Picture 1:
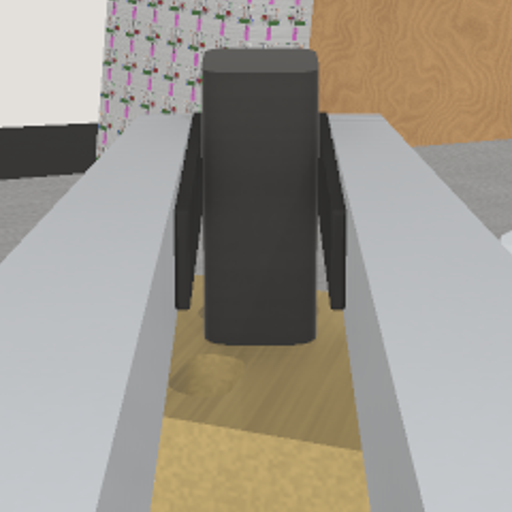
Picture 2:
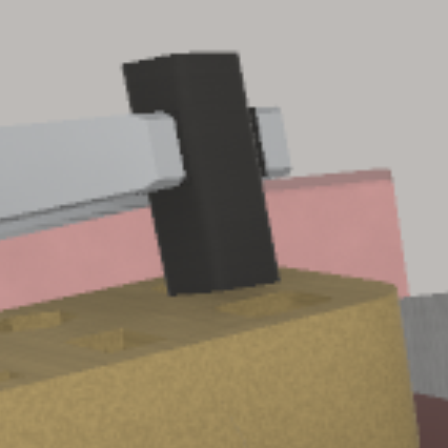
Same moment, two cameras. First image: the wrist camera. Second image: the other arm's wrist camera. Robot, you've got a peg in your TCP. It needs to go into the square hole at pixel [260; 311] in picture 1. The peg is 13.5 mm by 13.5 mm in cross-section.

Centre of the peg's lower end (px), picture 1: (260, 321)
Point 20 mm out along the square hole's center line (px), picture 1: (273, 162)
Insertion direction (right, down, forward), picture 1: [-0.09, 0.99, 0.14]
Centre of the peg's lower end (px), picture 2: (224, 289)
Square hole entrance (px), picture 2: (273, 303)
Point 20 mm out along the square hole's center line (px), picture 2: (248, 165)
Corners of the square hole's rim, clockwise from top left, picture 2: (204, 308), (287, 289), (341, 298), (257, 318)
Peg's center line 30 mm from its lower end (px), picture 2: (184, 81)
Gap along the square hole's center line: 1.7 mm
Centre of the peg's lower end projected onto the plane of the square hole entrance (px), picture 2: (227, 300)
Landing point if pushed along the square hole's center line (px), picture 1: (259, 335)

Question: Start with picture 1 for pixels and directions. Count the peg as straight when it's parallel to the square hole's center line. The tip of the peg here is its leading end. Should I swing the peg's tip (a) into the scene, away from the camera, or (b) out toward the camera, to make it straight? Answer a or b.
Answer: b

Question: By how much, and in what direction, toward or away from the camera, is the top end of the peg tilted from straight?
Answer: 6° toward the camera

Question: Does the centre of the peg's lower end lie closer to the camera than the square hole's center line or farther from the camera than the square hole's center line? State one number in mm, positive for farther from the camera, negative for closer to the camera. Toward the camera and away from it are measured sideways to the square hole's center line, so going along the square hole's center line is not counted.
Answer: -9.9

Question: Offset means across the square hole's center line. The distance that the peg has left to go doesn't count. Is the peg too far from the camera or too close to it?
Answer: Too close to the camera, by 9.9 mm.

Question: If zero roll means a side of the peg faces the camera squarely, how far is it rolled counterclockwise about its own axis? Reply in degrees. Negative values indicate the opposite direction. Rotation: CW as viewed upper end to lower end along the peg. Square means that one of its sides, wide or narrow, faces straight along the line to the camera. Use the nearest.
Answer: 0

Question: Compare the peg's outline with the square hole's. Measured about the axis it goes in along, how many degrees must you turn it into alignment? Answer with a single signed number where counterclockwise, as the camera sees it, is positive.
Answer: -13 degrees

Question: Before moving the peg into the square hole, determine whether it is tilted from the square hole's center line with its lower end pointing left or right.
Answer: Right

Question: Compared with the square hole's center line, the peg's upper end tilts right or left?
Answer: Left

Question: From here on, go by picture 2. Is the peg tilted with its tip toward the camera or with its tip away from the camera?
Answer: It's tilted 8° with its tip toward the camera.

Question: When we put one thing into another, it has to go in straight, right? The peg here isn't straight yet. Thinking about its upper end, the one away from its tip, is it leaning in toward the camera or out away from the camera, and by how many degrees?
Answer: Out away from the camera, 8 degrees.

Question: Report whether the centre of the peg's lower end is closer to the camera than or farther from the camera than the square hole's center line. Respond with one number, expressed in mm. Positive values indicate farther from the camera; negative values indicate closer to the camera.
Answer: 7.3

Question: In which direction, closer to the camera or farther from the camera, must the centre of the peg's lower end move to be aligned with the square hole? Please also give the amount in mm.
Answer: Closer, 7.3 mm
